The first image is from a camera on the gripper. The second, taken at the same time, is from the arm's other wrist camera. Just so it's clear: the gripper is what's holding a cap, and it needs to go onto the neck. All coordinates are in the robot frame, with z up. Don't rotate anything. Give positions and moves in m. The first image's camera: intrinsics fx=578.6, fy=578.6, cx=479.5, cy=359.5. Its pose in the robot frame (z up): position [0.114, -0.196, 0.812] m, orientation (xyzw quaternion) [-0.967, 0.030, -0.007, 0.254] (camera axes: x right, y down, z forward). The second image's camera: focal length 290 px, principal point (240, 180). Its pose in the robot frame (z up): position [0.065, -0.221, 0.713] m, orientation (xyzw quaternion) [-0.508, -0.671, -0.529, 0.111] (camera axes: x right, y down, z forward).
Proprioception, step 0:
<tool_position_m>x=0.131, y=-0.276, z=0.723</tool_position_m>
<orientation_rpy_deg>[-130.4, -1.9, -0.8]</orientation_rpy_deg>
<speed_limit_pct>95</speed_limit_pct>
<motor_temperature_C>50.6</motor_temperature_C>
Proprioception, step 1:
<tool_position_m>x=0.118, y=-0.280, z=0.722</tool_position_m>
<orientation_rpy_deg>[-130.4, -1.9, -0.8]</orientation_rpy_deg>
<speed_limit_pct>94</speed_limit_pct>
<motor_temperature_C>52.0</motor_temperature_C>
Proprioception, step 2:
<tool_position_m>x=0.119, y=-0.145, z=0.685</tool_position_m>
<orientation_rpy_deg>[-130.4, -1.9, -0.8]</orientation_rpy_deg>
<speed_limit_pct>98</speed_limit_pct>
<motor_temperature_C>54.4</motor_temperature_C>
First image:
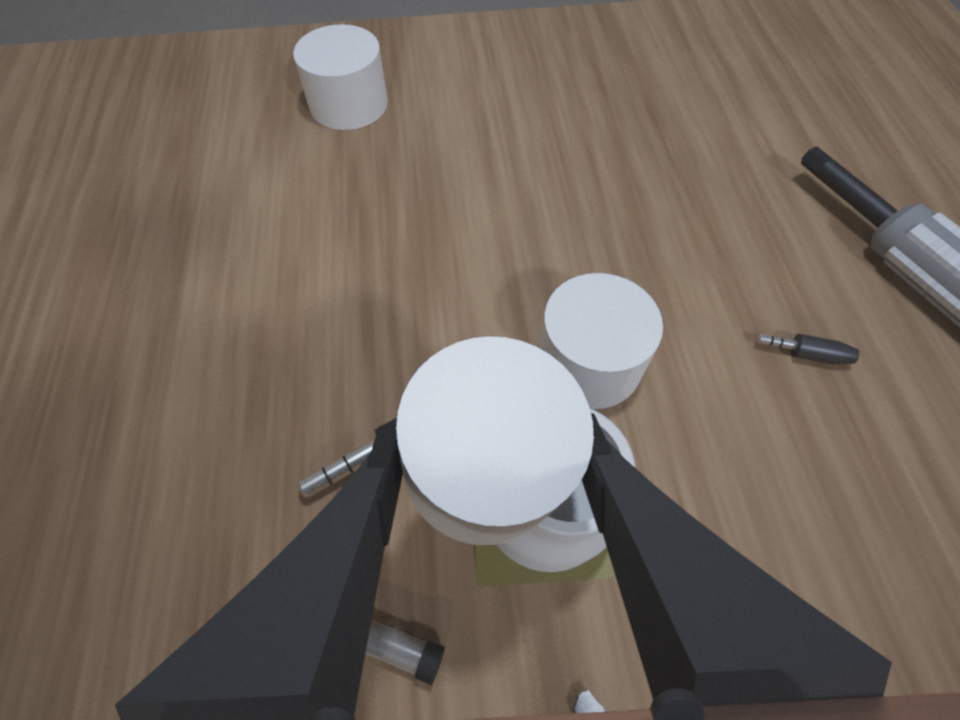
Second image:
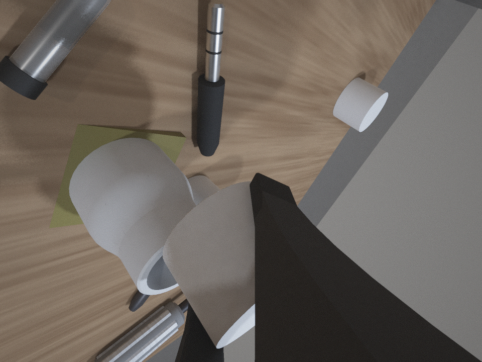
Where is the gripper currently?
x=0.119, y=-0.145, z=0.685
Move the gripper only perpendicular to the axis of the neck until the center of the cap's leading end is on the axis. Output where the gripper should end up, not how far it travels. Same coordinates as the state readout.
x=0.140, y=-0.146, z=0.685
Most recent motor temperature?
54.4 C
